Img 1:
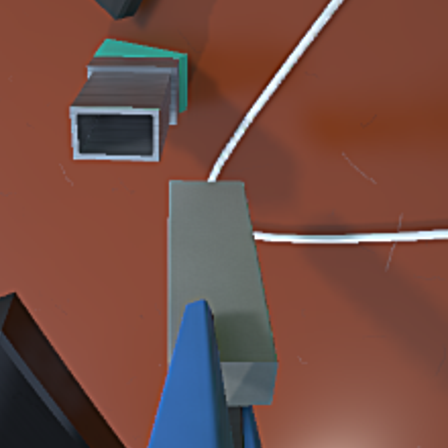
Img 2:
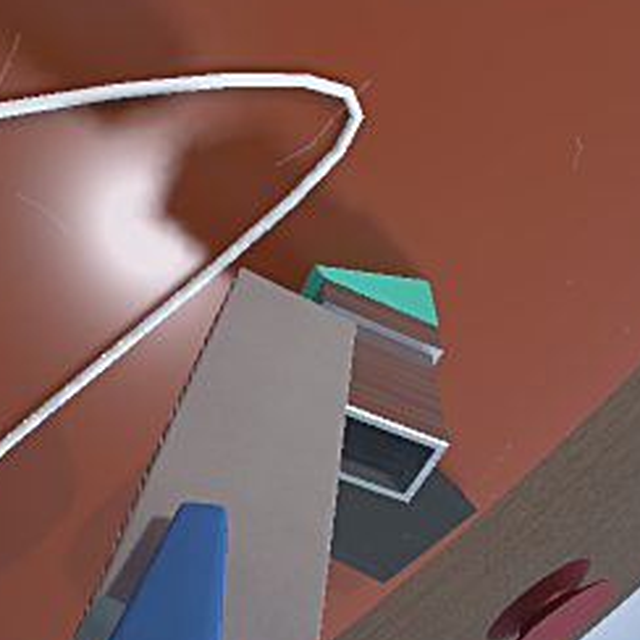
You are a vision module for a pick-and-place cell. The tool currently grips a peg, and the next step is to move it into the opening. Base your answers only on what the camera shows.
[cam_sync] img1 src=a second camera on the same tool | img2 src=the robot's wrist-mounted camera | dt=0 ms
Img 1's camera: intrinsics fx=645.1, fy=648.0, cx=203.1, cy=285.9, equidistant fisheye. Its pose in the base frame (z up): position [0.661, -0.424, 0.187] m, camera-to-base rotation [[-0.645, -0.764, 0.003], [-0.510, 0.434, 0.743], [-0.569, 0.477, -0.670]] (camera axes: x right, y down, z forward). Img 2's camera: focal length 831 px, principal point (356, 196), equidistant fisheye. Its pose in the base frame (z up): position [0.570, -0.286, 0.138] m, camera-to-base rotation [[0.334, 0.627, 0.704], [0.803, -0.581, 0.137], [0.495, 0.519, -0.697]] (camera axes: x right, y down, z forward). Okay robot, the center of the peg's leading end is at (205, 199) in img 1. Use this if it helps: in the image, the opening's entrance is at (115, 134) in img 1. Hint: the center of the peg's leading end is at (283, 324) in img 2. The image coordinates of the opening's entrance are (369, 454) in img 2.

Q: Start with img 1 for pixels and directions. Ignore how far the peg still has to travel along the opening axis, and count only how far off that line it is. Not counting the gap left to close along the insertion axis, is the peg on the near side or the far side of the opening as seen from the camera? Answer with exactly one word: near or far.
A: far
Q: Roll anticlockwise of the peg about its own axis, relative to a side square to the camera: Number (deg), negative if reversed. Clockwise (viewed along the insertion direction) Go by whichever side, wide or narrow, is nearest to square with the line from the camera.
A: -7
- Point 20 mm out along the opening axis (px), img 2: (373, 522)
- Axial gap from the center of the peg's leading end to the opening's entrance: 1 mm
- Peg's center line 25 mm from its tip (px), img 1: (209, 244)
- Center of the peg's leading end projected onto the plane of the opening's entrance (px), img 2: (283, 321)
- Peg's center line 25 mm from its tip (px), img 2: (261, 399)
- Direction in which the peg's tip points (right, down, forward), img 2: [0.05, -0.31, 0.95]
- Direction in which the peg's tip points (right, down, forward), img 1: [-0.04, -0.60, 0.80]
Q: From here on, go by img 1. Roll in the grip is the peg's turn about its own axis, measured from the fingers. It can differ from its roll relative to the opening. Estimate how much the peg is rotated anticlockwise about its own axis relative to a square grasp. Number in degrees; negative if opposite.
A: -24
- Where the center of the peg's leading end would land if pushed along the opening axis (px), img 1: (205, 198)
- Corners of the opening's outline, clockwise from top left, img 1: (76, 113), (153, 114), (153, 156), (78, 154)
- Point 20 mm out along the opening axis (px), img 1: (102, 164)
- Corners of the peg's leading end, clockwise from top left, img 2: (240, 266), (357, 323), (324, 379), (211, 325)
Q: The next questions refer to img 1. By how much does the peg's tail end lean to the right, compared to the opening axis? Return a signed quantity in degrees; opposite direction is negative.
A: 5
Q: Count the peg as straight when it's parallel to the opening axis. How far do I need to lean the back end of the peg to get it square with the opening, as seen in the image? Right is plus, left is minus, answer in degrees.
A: -5°
